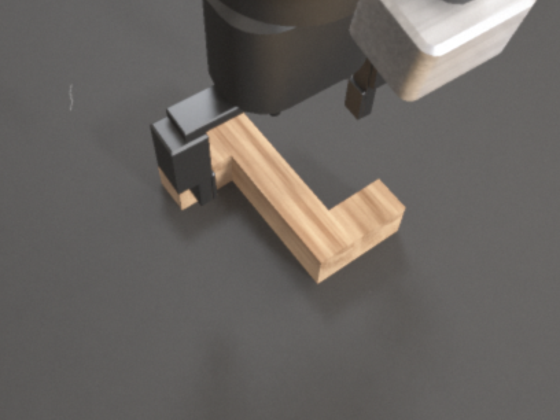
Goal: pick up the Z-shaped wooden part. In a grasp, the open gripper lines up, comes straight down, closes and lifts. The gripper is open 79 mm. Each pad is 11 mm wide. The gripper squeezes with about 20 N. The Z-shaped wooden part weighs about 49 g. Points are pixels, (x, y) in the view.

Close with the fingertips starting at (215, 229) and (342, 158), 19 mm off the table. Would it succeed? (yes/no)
yes
